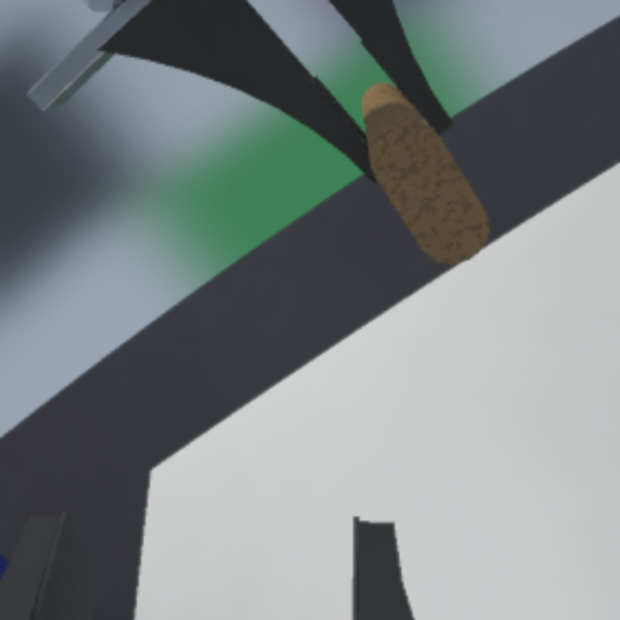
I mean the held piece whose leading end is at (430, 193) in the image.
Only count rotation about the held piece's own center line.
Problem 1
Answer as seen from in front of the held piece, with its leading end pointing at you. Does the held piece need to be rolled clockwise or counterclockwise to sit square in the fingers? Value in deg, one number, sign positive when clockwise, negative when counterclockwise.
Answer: -6
